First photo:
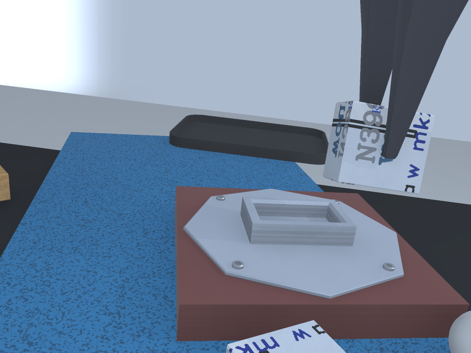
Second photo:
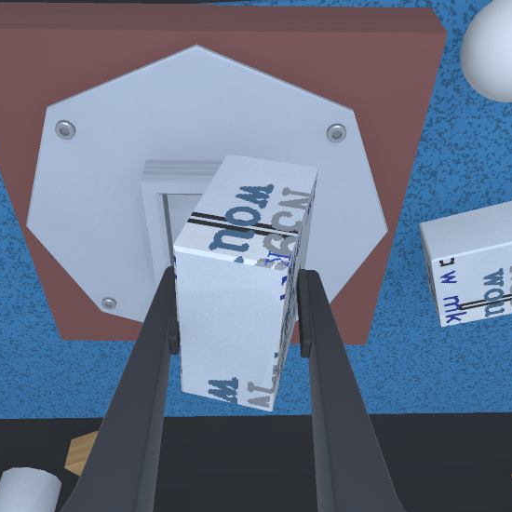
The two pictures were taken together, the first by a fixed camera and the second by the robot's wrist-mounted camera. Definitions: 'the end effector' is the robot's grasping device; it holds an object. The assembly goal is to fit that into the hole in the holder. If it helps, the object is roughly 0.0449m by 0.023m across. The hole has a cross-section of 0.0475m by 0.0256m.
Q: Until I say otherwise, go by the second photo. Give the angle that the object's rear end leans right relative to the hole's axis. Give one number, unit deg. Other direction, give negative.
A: -14

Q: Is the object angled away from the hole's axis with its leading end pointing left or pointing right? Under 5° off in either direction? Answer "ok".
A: right

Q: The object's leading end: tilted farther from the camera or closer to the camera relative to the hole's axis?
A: farther

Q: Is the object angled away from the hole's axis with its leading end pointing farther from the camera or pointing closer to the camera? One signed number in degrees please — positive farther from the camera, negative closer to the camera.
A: 5

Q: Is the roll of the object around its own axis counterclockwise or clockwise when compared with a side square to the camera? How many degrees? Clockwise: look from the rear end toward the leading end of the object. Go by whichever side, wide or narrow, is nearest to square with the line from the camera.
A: counterclockwise, 14°

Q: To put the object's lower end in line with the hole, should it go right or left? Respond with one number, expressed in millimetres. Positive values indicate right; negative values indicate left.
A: -19

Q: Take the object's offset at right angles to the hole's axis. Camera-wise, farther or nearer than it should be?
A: Nearer
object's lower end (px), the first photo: [369, 185]
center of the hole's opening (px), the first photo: [296, 210]
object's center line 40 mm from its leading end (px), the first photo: [383, 111]
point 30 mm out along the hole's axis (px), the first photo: [304, 162]
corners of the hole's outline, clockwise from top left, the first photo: [253, 200], [328, 203], [343, 221], [261, 218]
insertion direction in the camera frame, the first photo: [-0.10, 0.94, 0.34]
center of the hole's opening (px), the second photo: [205, 253]
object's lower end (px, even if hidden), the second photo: [267, 233]
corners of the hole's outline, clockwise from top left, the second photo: [161, 197], [242, 198], [242, 300], [174, 299]
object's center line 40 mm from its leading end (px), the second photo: [228, 334]
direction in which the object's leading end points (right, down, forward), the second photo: [0.25, -0.62, 0.75]
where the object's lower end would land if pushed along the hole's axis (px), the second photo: [266, 180]
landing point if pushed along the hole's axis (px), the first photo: [360, 227]

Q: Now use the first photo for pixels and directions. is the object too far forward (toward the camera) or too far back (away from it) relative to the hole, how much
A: too far forward, 6 mm

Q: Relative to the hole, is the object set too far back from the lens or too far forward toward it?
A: Too far forward toward the lens, 6 mm.
